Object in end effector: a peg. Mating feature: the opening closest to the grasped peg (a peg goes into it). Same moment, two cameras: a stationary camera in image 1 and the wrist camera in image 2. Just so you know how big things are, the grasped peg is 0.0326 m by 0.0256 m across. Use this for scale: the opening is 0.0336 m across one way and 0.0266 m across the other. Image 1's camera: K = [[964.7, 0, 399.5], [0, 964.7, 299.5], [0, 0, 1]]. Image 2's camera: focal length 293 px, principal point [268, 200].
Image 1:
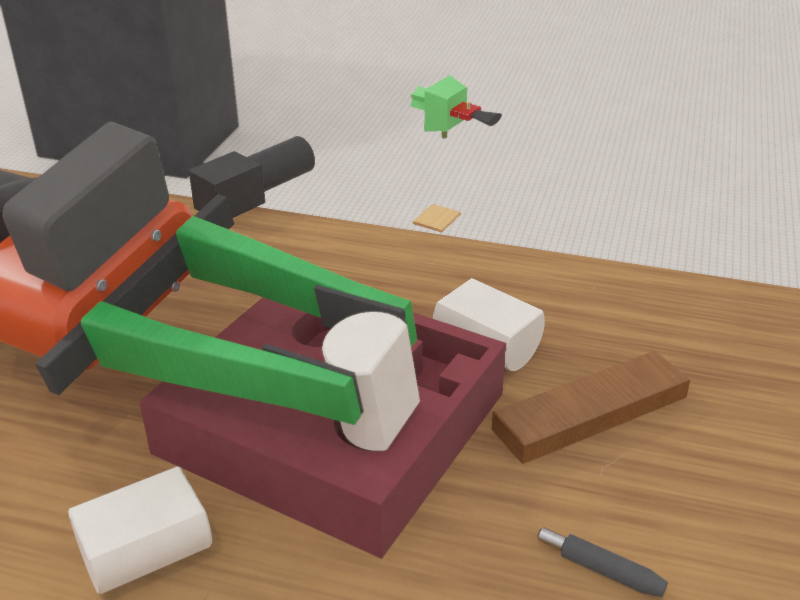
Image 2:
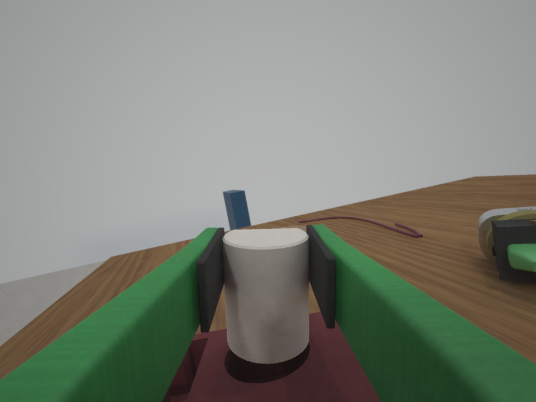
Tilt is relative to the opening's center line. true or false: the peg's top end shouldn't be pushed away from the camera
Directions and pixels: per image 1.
false
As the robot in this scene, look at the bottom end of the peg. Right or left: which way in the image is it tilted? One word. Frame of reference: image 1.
right
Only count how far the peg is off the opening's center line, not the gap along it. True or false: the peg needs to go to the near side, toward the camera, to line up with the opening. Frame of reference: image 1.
False
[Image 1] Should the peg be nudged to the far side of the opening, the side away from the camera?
Yes
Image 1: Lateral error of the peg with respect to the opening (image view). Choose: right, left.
Right
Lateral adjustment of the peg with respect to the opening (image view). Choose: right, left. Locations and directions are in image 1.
Left
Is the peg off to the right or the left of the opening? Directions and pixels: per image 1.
It's off to the right.
